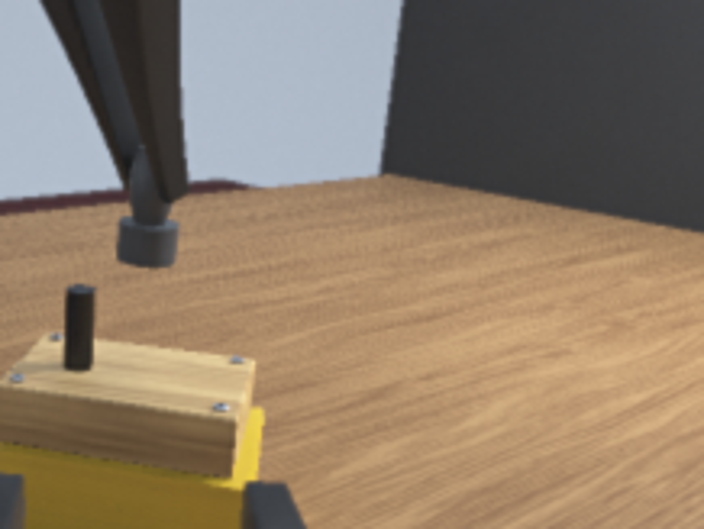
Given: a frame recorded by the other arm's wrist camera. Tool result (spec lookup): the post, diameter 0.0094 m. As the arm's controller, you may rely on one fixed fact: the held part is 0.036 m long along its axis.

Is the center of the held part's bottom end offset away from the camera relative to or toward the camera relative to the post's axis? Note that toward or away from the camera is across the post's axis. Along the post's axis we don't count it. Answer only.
Away
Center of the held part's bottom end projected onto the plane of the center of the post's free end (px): [144, 278]
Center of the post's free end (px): [80, 288]
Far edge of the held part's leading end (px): [145, 251]
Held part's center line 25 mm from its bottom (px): [152, 183]

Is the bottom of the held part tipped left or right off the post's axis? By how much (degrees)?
Left, 2°

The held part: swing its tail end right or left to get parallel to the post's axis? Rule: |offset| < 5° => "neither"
neither
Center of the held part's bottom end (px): [145, 260]

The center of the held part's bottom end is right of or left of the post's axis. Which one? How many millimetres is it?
Right, 19.9 mm

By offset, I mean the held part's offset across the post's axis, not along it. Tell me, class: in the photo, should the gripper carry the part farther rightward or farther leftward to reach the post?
It should carry it farther leftward.
